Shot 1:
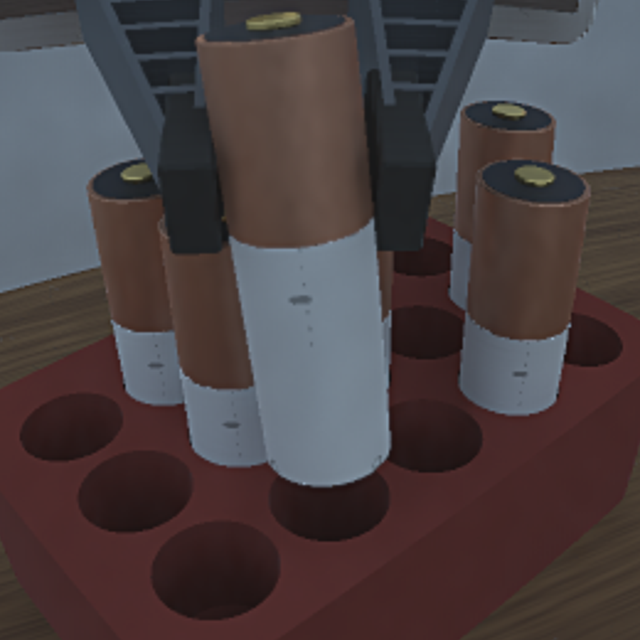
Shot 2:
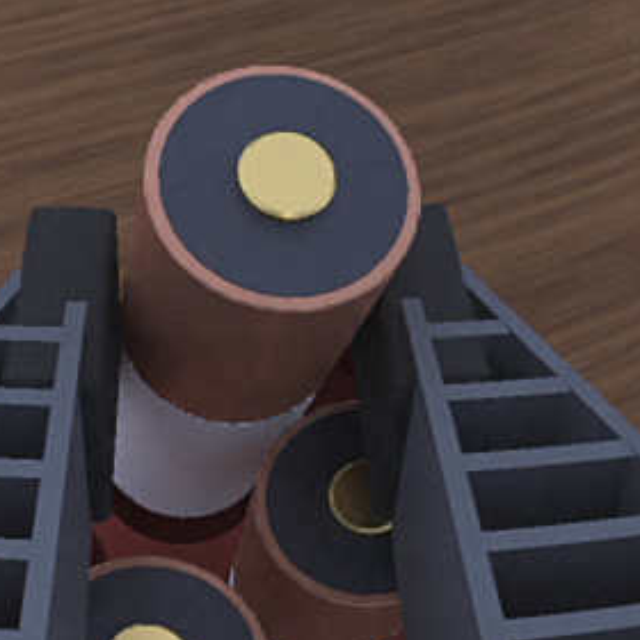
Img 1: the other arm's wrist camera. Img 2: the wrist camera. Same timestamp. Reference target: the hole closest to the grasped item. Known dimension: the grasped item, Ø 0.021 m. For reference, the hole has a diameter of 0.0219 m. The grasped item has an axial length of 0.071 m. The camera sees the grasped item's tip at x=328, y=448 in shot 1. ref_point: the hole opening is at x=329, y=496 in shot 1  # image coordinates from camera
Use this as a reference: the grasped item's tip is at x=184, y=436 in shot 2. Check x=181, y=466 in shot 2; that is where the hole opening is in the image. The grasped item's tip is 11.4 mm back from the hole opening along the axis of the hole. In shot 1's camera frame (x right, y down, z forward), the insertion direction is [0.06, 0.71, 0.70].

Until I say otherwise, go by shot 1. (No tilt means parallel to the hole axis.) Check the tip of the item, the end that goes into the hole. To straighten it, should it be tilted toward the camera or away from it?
Away from it
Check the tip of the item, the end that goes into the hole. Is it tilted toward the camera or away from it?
Toward the camera
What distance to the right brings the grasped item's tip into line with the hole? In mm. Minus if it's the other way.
0.0
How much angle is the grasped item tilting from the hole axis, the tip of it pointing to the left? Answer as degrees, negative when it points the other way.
-4.5
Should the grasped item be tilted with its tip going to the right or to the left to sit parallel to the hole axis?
Left
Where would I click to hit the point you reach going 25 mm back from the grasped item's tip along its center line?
x=313, y=318
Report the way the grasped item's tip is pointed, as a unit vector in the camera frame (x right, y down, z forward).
[0.13, 0.76, 0.63]
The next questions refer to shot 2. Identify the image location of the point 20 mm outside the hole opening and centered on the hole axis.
x=186, y=411
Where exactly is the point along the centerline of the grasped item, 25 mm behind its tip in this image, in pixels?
x=209, y=373
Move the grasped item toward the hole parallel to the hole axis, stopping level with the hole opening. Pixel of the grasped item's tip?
x=181, y=466
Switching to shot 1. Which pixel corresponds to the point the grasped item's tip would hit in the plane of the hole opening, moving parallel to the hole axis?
x=329, y=496
